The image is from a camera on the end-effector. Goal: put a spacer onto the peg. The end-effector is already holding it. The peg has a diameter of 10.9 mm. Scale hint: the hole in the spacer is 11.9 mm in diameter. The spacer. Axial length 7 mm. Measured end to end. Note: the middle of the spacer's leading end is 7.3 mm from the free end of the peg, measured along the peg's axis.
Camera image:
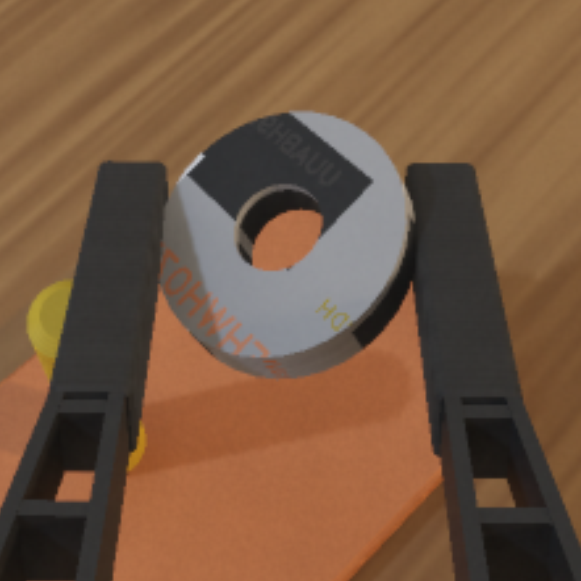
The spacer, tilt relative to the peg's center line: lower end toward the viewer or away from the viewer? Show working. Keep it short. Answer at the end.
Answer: Lower end at (294, 251)
10 mm back along its center line: (269, 215)
If it were straight, that would be at (294, 217)
The difference has a component of 8.7 px away from the viewer
At about 7.52 px/mm, that's 8.7 / 7.52 = 1.2 mm
Its upper end leans asin(1.2 / 10) = 7° that way, so its lower end points toward the viewer
=> toward

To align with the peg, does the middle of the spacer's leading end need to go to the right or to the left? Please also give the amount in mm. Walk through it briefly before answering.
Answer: Lower end at (294, 251), peg at (65, 313)
Gap along the axis ≈ 7.3 mm
Pushed straight on, it lands at (294, 273)
Its miss has a component of 232.9 px to the right
Scale that way ≈ 7.49 px/mm
Offset = 232.9 / 7.49 = 31.1 mm
=> left, 31.1 mm

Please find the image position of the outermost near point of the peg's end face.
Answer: (68, 338)

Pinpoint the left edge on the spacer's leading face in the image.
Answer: (178, 296)

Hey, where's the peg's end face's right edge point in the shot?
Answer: (90, 307)

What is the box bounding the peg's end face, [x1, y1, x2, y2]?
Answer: [39, 288, 91, 338]

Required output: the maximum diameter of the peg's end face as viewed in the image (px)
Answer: 54 px

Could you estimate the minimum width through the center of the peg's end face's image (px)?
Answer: 48 px

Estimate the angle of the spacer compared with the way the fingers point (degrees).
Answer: 69 deg

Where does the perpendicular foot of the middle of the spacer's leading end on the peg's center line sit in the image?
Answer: (57, 291)

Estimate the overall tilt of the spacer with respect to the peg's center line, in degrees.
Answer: 18 deg
